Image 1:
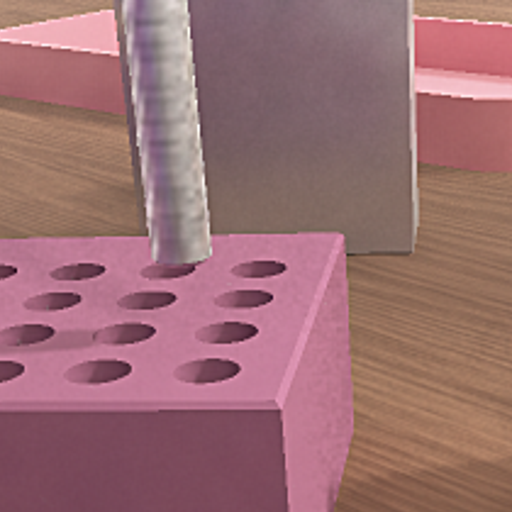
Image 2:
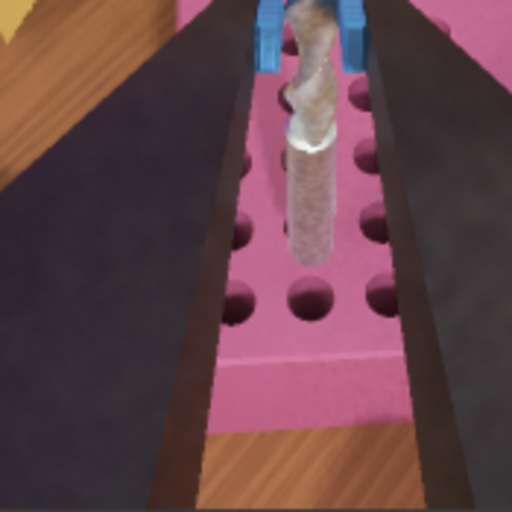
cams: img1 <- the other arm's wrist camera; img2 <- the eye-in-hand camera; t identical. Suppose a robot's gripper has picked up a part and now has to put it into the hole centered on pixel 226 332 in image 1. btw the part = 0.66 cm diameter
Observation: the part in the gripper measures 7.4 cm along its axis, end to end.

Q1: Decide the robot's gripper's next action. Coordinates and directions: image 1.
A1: Move the part 4 mm right and 1 mm to the near side. Then push it straight in.
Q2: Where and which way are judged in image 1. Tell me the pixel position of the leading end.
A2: x=182, y=261
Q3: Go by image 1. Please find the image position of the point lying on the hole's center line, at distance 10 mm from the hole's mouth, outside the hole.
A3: x=218, y=244
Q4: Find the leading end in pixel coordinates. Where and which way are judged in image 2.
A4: x=310, y=247
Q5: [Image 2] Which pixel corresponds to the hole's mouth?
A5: x=310, y=298
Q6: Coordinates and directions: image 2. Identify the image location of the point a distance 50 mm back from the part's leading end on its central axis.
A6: x=310, y=49
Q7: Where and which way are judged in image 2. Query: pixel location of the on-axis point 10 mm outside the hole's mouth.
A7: x=310, y=268
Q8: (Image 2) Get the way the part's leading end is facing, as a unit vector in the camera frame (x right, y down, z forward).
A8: [0.00, 0.65, 0.76]
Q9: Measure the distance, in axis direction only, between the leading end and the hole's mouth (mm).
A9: 8 mm
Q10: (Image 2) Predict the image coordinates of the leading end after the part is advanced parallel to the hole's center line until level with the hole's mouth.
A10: x=310, y=271
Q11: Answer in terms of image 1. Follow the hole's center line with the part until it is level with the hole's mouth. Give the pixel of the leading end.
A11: x=189, y=332
